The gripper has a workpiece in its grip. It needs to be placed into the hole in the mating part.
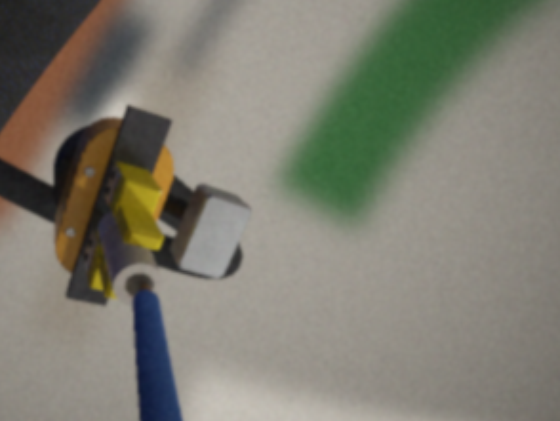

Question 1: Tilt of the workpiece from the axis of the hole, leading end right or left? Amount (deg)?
right, 6 degrees
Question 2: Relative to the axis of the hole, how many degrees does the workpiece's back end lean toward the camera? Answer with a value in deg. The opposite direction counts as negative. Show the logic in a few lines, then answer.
If it were straight, the workpiece would be seen about 34° from end-on
It's seen about 24° from end-on
Its back end leans 34 - 24 = 10° toward the camera, so its leading end points away from the camera
Answer: +10
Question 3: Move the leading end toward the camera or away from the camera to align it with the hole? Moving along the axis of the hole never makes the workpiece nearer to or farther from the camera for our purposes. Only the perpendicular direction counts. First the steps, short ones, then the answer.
Leading end at (143, 281), hole at (138, 285)
Gap along the axis ≈ 11.1 mm
Pushed straight in, it lands at (137, 265)
Its miss has a component of 19.4 px toward the camera
Scale that way ≈ 2.29 px/mm
Offset = 19.4 / 2.29 = 8.5 mm
Answer: away
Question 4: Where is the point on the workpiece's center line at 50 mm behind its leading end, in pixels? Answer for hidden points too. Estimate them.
(153, 365)
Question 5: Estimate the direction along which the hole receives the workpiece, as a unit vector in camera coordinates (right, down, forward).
[-0.32, -0.25, 0.92]
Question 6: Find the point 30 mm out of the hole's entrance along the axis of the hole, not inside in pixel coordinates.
(157, 336)
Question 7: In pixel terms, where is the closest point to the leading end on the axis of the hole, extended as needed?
(144, 302)
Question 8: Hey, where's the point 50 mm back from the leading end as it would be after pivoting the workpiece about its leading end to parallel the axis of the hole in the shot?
(187, 385)
